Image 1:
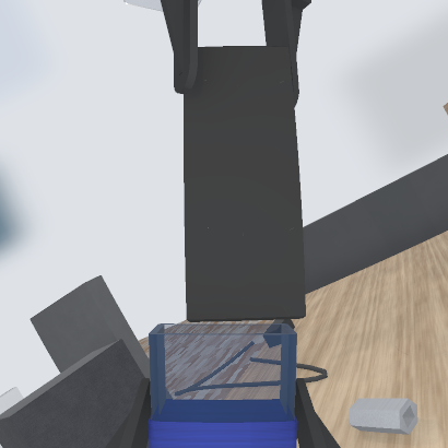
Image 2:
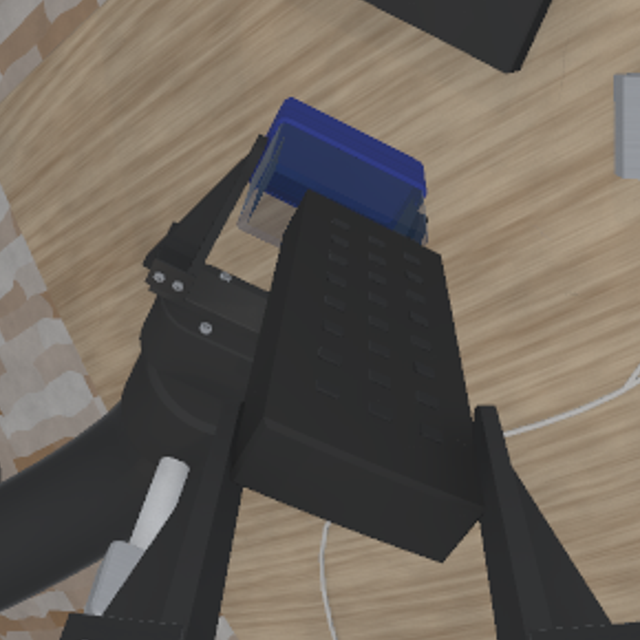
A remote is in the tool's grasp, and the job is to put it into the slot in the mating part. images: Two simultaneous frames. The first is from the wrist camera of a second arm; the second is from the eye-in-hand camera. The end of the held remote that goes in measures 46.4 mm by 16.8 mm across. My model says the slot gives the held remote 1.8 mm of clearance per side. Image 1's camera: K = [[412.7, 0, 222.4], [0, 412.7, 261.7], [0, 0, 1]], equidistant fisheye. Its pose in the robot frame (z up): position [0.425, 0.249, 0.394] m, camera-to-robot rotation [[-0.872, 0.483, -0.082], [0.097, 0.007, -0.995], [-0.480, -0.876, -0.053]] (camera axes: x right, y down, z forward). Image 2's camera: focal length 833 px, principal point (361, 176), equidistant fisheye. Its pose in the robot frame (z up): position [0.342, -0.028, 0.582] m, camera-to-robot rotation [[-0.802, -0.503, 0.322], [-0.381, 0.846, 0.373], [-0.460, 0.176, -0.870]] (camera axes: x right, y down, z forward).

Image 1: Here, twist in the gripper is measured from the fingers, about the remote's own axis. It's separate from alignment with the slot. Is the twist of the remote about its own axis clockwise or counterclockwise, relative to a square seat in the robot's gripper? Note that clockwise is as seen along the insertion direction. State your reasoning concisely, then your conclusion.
Across its leading end, its midline runs from (191, 320) to (299, 317)
Square in the fingers, that would run from (195, 322) to (289, 316)
So it's rolled about 27° clockwise
=> clockwise
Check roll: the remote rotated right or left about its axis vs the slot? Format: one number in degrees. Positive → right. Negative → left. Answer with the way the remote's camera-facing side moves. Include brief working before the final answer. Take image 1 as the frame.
Across its leading end, its midline runs from (191, 320) to (299, 317)
Matched to the slot, that would run from (191, 320) to (299, 317)
So it's rolled about 0°
=> 0
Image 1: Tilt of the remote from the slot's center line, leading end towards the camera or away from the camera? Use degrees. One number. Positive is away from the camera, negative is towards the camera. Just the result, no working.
-4
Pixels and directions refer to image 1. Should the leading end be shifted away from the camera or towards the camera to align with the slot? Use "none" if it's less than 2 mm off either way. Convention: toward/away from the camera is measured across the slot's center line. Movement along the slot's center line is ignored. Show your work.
Image 1: leading end at (245, 319), slot at (222, 329)
Image 2: leading end at (362, 242), slot at (332, 232)
Let g be the gap along the axis, d the offset away from image 1's camera, and s the offset to the right in image 1
s ≈ 9.1 mm
In image 1 it looks 3.9 mm out along the axis: 0.99 g + 0.17 d = 3.9
In image 2 it looks 2.2 mm out along the axis: 0.46 g - 0.82 d + 0.35 s = 2.2
Solving: g = 3.4 mm, d = 3.1 mm
=> towards
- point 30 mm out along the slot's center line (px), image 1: (222, 253)
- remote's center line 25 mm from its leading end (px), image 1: (243, 257)
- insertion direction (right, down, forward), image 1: [0.00, 1.00, 0.01]
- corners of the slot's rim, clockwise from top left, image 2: (274, 171), (417, 240), (386, 289), (247, 223)
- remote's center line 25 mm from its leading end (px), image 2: (362, 278)
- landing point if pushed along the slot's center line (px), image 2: (362, 237)
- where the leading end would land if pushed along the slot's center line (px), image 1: (245, 327)
